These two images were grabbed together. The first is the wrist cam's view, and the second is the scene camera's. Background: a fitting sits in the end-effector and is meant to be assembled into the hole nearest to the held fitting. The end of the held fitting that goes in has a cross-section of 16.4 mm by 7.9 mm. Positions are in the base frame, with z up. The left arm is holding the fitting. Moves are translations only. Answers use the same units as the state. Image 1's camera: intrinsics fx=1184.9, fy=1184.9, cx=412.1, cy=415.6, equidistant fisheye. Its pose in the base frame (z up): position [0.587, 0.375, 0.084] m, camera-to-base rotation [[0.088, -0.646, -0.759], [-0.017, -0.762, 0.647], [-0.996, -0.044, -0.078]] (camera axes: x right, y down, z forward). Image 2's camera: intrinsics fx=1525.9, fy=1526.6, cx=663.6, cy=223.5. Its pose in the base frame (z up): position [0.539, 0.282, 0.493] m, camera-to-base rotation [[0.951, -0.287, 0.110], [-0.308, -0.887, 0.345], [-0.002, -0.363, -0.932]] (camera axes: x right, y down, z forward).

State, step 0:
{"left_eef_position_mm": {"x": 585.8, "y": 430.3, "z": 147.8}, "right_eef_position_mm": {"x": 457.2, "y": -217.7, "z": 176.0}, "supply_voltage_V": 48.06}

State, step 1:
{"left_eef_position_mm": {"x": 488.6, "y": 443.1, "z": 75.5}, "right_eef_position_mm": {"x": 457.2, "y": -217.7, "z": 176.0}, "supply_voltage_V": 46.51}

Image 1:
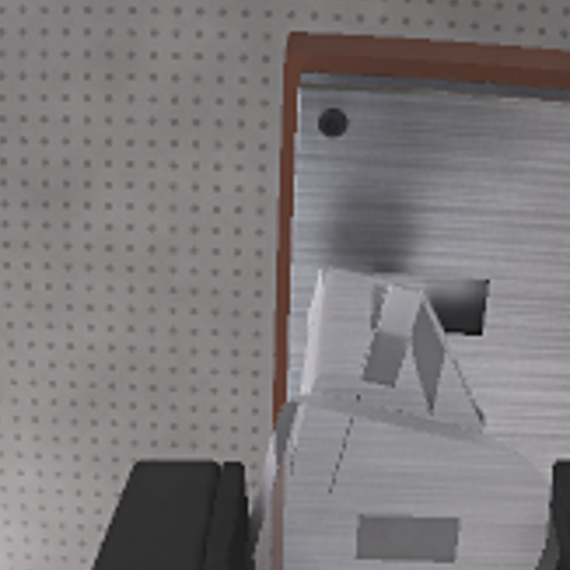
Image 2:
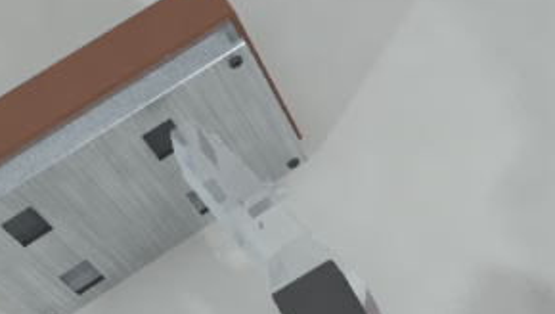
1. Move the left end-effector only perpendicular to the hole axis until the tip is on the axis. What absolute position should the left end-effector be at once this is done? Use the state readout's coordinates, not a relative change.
{"x": 484.3, "y": 441.6, "z": 64.7}
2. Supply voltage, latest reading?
46.51 V
